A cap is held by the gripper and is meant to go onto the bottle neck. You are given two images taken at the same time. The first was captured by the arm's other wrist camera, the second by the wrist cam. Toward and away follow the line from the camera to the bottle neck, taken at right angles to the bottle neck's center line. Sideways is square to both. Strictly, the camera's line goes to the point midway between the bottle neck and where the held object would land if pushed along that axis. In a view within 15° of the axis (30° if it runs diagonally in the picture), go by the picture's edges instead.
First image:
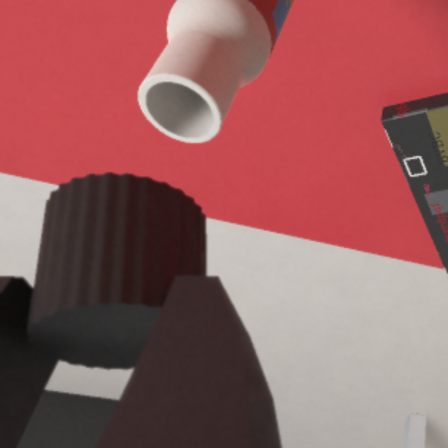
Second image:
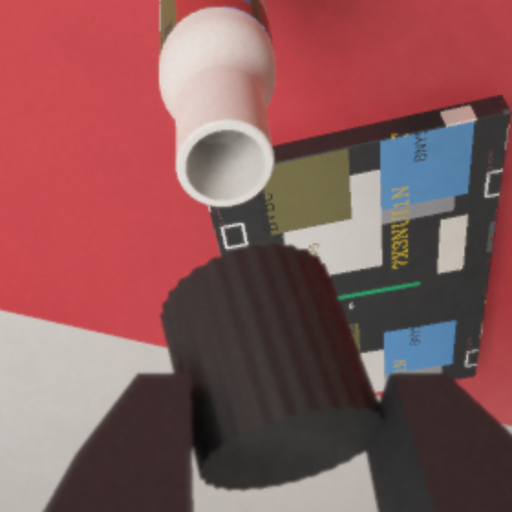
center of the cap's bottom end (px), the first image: (130, 218)
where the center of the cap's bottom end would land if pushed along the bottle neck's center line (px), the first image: (186, 114)
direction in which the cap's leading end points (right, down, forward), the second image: [-0.21, -0.88, 0.44]
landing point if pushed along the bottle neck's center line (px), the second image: (231, 170)
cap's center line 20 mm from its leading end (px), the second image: (290, 447)
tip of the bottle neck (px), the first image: (180, 111)
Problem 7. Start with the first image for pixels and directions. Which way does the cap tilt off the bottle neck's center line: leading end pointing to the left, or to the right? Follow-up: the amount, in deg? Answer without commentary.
left, 17°
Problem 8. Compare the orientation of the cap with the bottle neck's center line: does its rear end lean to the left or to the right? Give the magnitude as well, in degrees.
right, 17°
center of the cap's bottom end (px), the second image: (244, 301)
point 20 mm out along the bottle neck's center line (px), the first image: (141, 182)
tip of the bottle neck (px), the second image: (225, 166)
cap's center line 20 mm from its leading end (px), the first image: (123, 335)
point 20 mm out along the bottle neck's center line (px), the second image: (232, 255)
